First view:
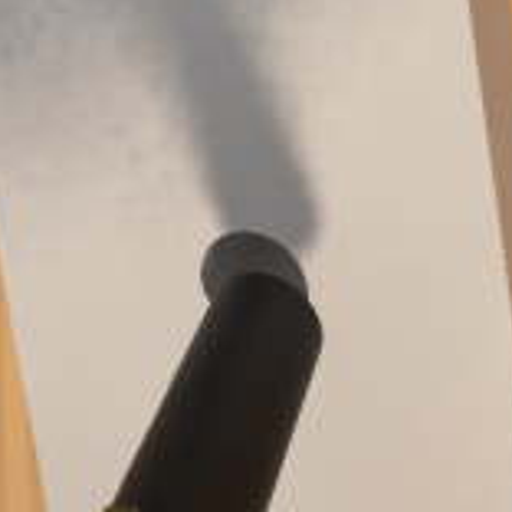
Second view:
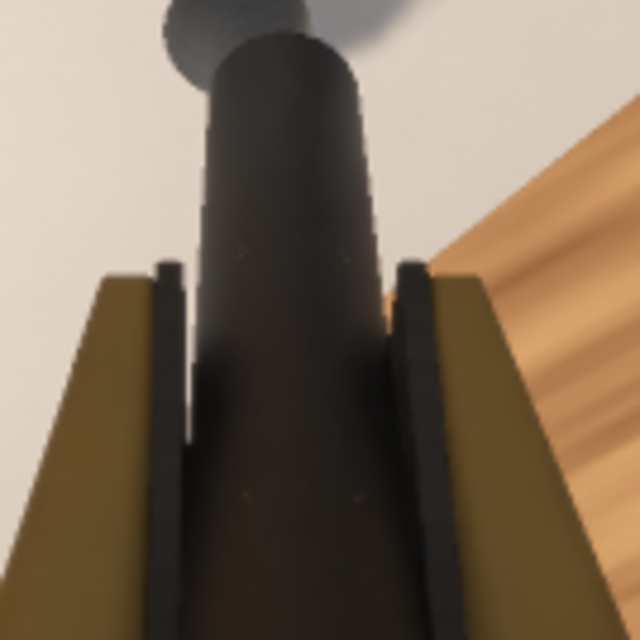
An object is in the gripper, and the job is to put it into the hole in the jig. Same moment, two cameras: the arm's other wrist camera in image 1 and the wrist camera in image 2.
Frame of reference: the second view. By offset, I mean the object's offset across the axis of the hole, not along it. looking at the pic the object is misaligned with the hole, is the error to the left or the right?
to the right
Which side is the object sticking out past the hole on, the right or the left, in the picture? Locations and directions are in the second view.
right
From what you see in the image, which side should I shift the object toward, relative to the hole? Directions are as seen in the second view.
The left
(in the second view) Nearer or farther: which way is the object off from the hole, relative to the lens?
Farther
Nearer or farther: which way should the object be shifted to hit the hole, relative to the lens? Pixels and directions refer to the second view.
Nearer
